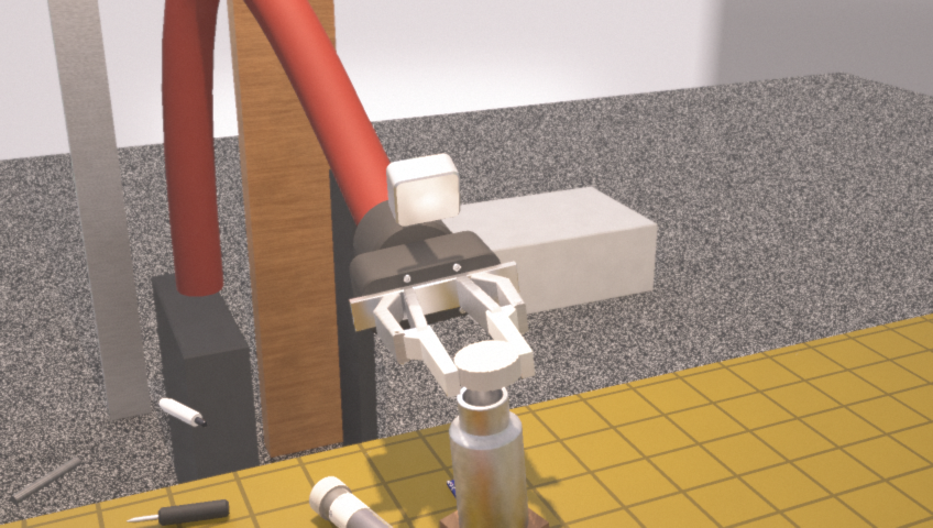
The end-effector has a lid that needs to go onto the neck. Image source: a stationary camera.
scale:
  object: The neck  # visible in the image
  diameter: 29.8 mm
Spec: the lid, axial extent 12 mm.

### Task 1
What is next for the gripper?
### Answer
Tilt the lid's back end 2.7 degrees right and 3.6 degrees closer to the camera, pivoting on its leading end. Shift the lid 4.9 mm left and 6.1 mm farther from the camera. Then push it straight on.
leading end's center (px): (489, 375)
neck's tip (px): (482, 395)
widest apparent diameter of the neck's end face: 50 px
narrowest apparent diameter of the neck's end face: 27 px
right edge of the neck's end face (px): (507, 392)
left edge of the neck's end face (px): (457, 397)
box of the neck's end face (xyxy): [457, 381, 507, 409]
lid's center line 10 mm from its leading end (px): (487, 359)
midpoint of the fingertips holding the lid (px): (490, 374)
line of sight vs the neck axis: 57.0 degrees
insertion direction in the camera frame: [0.08, 0.90, 0.43]
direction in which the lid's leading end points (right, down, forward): [0.13, 0.92, 0.38]

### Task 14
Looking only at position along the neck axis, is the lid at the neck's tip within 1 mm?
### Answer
no
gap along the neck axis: 16.8 mm
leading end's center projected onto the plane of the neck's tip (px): (491, 400)
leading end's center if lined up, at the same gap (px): (480, 370)
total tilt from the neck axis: 4.5 degrees
